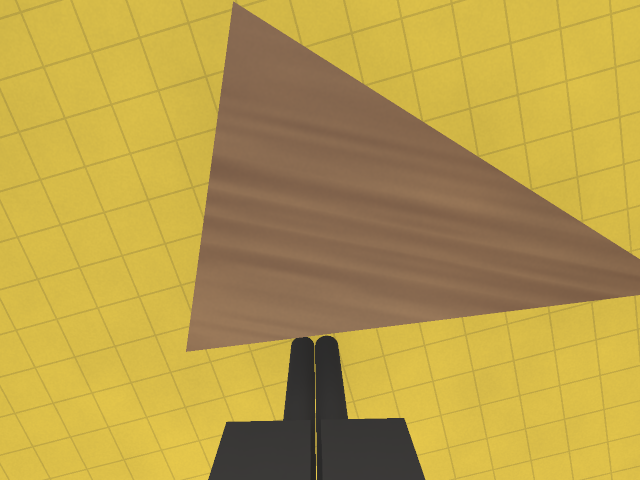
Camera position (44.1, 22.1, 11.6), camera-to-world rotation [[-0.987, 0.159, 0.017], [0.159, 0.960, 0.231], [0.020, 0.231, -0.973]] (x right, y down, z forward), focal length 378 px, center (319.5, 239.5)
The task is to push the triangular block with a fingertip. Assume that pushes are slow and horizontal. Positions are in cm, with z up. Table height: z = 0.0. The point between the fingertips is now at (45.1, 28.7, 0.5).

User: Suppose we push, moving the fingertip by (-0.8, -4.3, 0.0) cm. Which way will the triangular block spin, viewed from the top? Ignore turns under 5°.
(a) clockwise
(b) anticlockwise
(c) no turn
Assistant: a

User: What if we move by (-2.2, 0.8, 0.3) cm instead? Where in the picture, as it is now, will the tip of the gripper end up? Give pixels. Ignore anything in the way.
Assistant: (388, 377)

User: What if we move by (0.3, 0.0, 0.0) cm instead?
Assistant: (304, 362)

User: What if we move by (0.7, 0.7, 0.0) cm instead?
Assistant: (297, 382)
